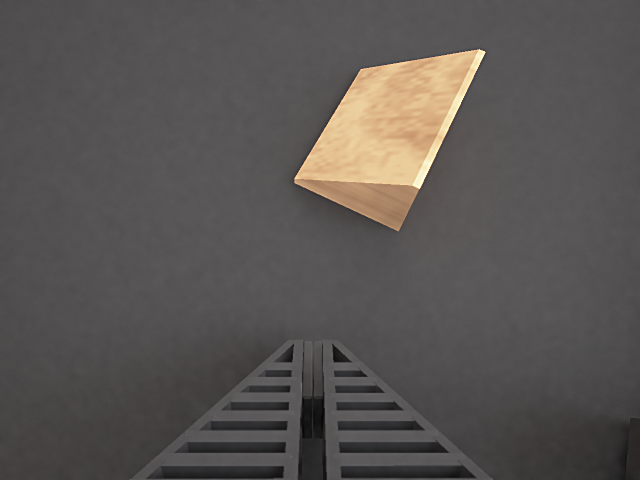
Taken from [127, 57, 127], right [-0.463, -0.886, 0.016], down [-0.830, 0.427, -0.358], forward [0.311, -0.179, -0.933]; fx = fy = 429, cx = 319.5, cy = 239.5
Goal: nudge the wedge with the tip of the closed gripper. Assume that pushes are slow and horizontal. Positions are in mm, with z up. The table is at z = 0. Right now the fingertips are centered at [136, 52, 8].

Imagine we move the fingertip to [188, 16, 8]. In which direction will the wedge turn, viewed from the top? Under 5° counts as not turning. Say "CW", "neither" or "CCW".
CW
